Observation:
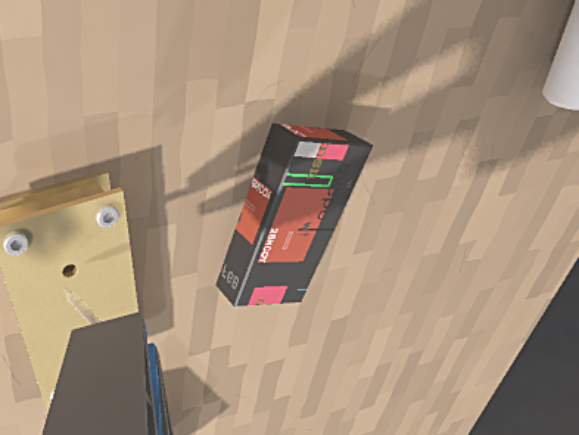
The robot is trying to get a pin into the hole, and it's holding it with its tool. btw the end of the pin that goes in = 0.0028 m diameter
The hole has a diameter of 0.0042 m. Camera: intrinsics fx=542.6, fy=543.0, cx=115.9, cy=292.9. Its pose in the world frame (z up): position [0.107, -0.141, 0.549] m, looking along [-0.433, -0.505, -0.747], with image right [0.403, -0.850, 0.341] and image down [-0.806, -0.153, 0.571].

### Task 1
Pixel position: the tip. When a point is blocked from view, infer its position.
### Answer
(64, 288)
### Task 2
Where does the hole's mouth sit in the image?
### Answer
(70, 271)
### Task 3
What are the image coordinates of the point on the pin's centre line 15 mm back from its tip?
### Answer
(94, 320)
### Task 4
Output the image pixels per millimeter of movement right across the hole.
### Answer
3.6
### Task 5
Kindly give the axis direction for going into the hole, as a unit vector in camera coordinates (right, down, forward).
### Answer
[-0.34, -0.57, 0.75]
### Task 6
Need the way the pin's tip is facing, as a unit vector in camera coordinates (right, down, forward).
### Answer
[-0.56, -0.54, 0.63]
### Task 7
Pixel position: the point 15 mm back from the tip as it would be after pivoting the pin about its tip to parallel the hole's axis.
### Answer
(80, 322)
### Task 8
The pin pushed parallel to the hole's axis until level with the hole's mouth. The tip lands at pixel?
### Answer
(57, 274)
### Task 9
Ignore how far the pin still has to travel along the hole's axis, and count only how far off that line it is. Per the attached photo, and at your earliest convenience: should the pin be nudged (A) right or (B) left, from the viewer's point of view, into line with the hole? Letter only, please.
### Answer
A
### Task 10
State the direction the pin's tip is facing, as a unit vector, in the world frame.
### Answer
[-0.06, 0.24, -0.97]
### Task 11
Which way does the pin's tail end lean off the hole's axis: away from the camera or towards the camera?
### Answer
Away
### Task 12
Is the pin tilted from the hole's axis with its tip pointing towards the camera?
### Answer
Yes
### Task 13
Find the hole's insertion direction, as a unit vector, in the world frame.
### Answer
[0.00, 0.00, -1.00]
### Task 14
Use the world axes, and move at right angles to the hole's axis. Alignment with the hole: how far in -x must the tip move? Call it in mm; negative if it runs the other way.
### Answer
-1.9
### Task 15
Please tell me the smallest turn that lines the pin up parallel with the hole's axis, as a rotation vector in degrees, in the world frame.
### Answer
[-14, -4, 0]
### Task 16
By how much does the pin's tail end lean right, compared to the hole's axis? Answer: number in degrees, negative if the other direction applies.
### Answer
13
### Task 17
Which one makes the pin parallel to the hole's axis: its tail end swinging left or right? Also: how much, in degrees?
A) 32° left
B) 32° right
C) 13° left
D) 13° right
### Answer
C
